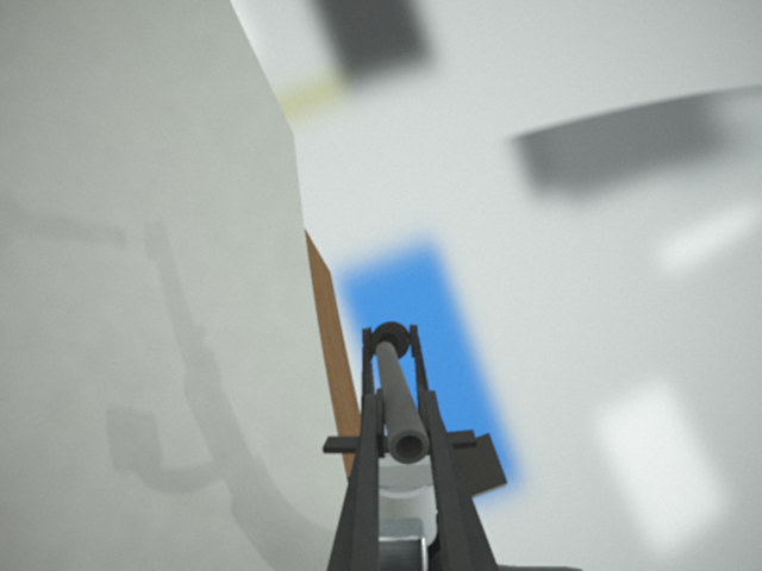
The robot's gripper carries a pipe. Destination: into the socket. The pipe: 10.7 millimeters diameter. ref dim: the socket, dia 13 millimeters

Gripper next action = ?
Swing the pipe's rear end 8 deg left and 5 deg up in the image, pivoting on its tip. Move the pipe 1.9 mm up in the image. Then slide it straight in.
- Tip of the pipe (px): (385, 351)
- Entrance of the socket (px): (388, 343)
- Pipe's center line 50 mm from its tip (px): (391, 375)
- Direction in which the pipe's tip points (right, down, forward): [-0.04, -0.04, 1.00]
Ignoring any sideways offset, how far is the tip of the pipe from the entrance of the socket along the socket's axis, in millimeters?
Hard to tell from nearly end-on: about 4 to 28 mm. A look from the side would help.
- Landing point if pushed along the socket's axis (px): (388, 346)
